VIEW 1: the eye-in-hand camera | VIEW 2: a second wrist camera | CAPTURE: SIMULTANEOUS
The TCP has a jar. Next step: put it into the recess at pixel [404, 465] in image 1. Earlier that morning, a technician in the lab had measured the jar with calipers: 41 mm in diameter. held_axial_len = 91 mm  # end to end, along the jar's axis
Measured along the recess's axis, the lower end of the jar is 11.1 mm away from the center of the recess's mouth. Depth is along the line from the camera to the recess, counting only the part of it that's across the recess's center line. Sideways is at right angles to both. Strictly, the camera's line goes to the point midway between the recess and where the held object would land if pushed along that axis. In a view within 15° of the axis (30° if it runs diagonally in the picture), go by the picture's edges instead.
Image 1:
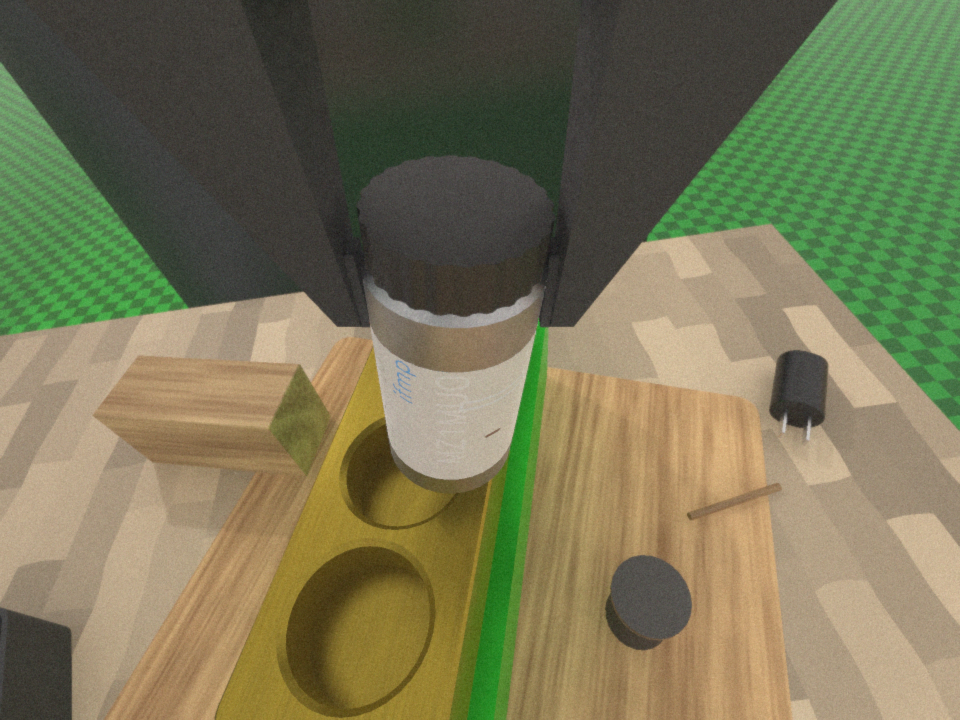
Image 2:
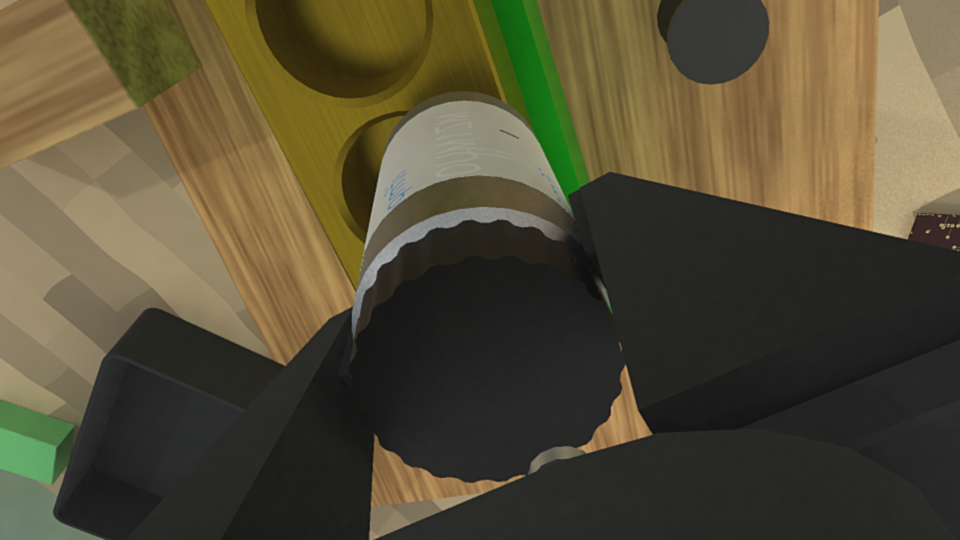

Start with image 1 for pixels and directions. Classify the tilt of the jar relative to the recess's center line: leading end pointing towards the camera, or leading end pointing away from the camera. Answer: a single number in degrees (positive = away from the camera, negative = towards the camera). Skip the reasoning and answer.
3
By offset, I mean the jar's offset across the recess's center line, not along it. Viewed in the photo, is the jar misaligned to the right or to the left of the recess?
Right
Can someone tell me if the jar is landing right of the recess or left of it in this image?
It's landing right of it.
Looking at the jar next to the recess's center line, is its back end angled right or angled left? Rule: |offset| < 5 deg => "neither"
right
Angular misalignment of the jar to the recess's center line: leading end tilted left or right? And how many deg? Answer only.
left, 8 deg
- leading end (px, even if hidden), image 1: (450, 439)
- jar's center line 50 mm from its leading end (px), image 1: (453, 343)
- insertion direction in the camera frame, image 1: [0.09, 0.64, 0.76]
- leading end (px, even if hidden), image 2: (462, 170)
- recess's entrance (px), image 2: (415, 192)
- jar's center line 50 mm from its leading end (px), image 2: (472, 253)
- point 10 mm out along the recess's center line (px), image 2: (410, 207)
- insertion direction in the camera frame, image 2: [0.08, -0.52, 0.85]
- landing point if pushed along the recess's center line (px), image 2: (466, 154)
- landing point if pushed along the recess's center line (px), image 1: (454, 455)
